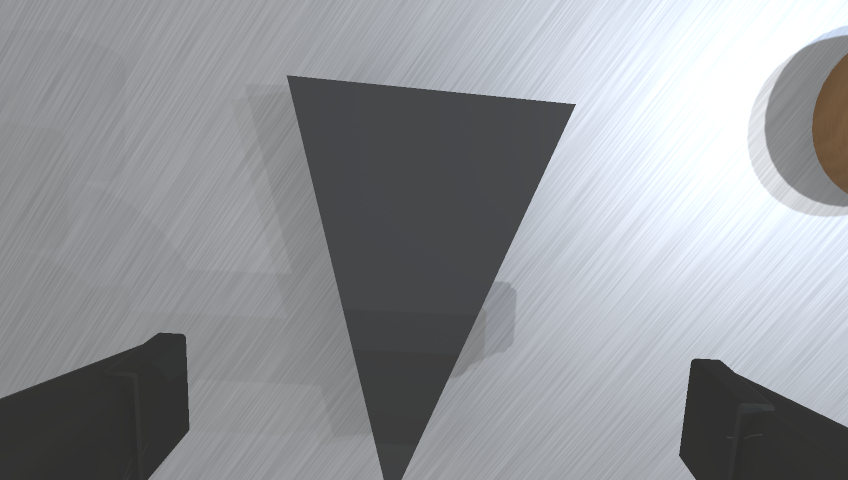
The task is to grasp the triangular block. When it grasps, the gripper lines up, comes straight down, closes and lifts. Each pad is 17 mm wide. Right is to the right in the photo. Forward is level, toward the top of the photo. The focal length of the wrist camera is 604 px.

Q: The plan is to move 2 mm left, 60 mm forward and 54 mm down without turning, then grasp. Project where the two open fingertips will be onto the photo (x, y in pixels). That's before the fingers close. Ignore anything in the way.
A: [250, 83] and [613, 97]

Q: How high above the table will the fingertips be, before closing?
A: 9 mm

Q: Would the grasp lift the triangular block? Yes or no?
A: Yes
